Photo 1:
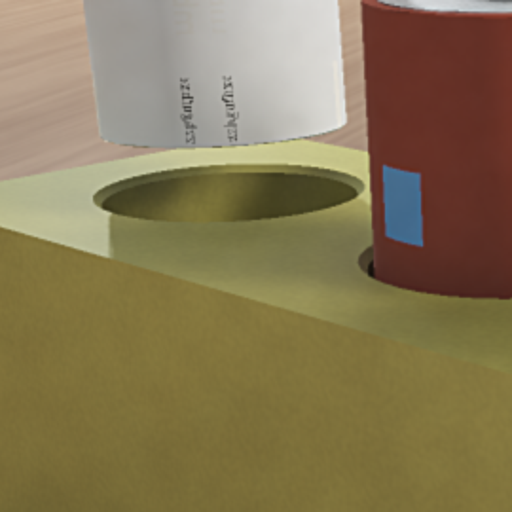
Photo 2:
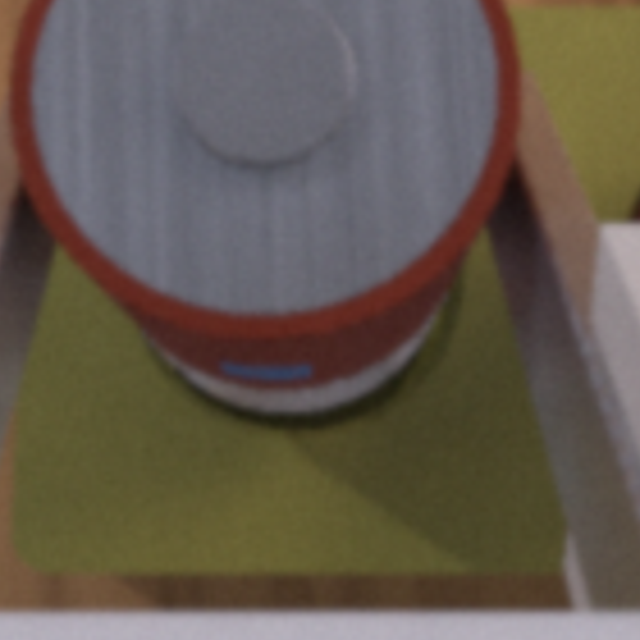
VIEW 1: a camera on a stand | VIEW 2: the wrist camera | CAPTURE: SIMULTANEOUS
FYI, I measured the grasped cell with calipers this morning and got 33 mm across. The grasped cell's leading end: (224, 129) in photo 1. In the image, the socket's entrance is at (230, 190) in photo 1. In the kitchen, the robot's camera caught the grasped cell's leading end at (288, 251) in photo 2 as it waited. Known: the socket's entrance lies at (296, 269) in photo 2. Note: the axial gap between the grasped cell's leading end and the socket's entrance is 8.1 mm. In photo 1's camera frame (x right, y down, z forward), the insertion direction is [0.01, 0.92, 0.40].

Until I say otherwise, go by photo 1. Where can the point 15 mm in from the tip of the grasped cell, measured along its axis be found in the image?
(213, 14)
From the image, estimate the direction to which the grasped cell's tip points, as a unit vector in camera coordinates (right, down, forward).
[0.03, 0.93, 0.37]
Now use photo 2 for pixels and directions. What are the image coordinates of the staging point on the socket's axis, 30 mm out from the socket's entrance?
(301, 216)
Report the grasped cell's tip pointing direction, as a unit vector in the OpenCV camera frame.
[0.03, 0.25, 0.97]
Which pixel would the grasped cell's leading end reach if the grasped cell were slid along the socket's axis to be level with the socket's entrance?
(287, 264)
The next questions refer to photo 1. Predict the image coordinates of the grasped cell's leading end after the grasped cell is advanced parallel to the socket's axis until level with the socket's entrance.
(229, 189)
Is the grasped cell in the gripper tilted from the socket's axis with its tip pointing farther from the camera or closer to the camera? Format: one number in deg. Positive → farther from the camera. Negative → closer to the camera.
-1.9
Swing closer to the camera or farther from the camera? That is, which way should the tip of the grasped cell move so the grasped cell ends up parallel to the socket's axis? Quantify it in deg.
farther, 1.9 degrees
